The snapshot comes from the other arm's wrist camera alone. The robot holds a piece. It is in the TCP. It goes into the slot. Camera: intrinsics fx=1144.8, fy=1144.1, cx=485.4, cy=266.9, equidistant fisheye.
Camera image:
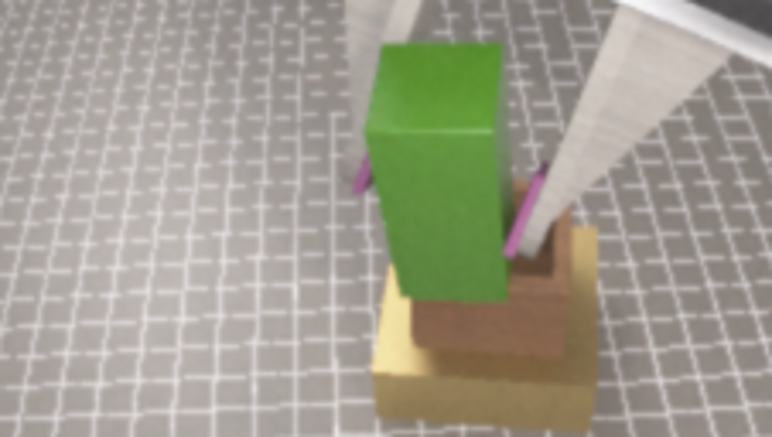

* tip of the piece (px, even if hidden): [459, 258]
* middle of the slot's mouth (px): [494, 229]
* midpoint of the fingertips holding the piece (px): [438, 216]
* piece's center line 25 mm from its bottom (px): [449, 184]
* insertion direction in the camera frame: [-0.02, 0.68, 0.73]
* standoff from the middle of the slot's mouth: 4 mm
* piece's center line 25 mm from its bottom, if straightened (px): [459, 173]
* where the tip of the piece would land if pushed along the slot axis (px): [458, 271]

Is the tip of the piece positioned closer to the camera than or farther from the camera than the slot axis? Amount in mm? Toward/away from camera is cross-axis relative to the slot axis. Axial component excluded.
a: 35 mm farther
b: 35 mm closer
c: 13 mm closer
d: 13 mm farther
c

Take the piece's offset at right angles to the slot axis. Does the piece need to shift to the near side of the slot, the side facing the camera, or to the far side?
far

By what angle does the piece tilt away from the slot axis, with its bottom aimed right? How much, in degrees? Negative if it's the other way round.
+5

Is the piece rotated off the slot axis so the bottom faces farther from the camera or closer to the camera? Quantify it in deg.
7° farther

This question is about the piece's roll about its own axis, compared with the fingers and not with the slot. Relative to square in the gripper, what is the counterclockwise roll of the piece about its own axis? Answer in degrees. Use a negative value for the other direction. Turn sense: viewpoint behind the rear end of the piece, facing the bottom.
+14

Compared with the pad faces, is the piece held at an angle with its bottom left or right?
right
